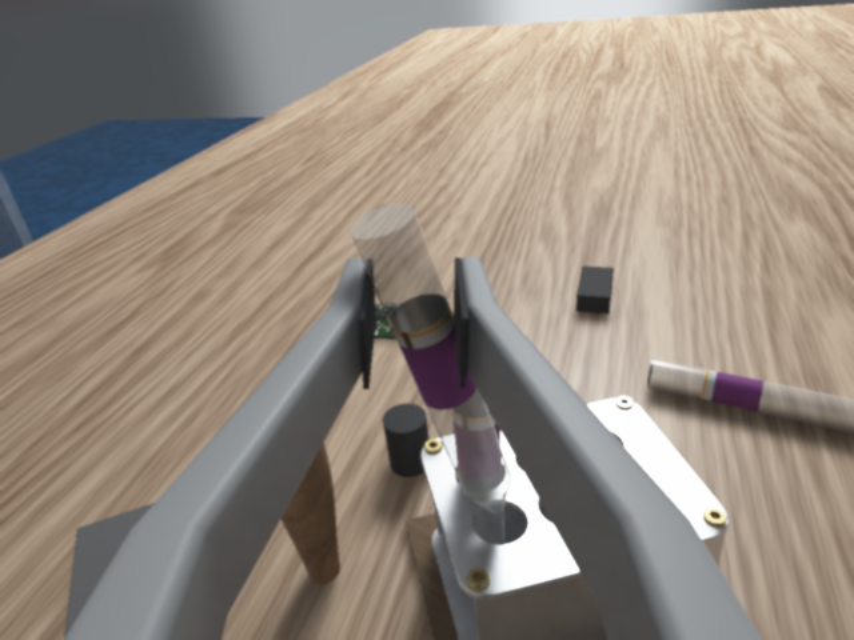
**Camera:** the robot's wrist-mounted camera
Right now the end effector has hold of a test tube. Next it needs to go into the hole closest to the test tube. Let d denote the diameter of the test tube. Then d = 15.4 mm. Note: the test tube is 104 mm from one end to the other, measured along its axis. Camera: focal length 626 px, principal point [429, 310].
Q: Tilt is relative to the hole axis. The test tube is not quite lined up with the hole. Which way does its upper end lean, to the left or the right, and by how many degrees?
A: To the left, 12°
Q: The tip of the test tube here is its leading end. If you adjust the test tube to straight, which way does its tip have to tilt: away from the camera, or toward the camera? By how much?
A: Toward the camera, 4 degrees
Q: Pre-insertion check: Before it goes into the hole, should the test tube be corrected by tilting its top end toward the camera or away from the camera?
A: Its top end should be tilted 4° away from the camera.
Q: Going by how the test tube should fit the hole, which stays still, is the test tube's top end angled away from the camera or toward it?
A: The top end is angled 4 degrees toward the camera.
